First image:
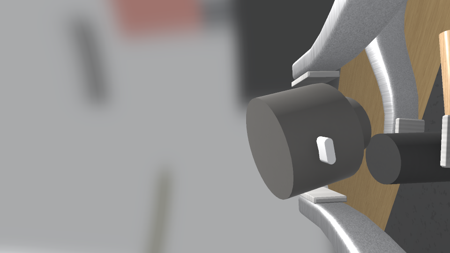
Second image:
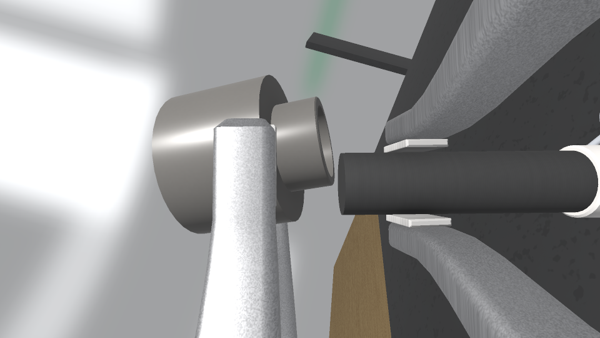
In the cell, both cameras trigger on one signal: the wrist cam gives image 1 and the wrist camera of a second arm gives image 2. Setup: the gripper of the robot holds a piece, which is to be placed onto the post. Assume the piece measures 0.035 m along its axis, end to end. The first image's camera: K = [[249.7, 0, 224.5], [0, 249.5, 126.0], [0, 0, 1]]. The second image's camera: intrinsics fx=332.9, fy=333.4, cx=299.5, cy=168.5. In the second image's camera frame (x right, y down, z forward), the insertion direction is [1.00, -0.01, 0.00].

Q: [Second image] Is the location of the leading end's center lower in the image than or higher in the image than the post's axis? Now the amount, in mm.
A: Higher, 11 mm
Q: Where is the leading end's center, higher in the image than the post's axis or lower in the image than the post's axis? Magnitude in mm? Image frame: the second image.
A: Higher, 11 mm
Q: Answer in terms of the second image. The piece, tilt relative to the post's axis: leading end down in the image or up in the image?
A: Up
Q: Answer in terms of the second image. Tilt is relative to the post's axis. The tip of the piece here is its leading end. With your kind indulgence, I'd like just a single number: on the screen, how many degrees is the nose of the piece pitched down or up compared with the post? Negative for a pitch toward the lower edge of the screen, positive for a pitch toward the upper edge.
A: +9°
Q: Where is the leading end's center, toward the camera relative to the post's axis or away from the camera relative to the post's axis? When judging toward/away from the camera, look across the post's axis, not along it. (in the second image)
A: Toward
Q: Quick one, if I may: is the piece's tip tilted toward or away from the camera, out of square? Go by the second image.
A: Toward
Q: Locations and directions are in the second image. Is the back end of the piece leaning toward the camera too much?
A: No
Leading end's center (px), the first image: (348, 124)
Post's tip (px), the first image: (381, 158)
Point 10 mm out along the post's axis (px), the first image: (353, 159)
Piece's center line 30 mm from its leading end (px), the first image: (279, 144)
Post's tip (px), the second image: (341, 183)
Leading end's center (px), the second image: (326, 141)
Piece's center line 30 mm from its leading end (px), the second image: (215, 161)
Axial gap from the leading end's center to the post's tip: 5 mm
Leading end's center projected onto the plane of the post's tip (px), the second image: (346, 140)
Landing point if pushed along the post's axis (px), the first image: (361, 124)
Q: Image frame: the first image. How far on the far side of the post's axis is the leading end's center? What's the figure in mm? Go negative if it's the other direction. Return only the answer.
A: 10
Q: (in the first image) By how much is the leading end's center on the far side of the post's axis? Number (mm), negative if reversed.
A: 10
